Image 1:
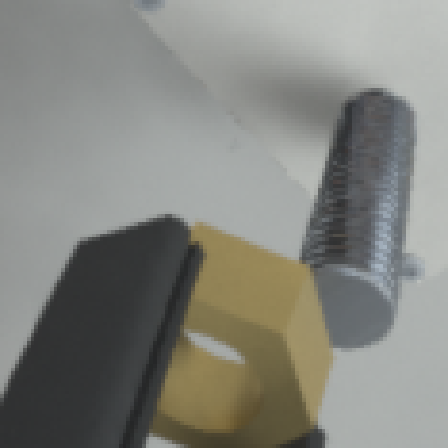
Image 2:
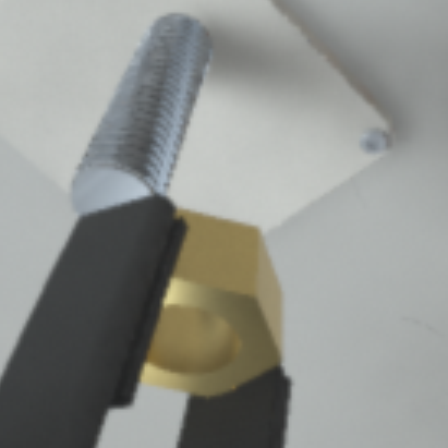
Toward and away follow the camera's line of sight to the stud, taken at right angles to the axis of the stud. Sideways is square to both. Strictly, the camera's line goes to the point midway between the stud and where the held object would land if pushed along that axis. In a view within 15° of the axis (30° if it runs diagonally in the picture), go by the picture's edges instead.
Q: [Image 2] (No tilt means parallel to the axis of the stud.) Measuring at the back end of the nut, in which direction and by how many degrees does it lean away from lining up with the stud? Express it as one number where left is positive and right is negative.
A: -4°
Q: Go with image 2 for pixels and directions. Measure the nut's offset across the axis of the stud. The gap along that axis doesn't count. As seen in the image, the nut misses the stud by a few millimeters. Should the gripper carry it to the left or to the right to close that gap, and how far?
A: To the left, 15 mm
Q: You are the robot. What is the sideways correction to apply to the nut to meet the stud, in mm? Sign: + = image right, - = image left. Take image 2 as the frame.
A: -15 mm
